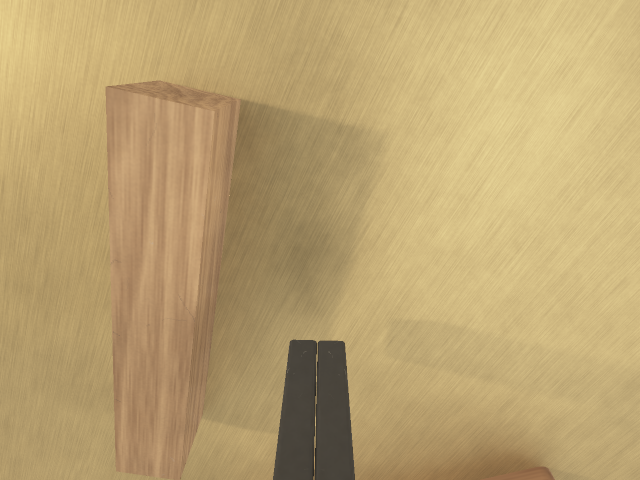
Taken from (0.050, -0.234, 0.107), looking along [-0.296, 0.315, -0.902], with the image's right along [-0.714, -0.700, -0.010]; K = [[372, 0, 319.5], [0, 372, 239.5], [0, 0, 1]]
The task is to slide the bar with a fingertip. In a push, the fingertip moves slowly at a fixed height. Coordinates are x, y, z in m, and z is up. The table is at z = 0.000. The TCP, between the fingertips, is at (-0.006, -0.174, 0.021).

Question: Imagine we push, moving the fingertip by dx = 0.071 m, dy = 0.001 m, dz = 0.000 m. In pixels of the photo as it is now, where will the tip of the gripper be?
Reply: (110, 207)

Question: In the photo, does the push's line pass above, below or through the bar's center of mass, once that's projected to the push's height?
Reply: Above it

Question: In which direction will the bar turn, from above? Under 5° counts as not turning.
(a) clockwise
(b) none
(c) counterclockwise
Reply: c
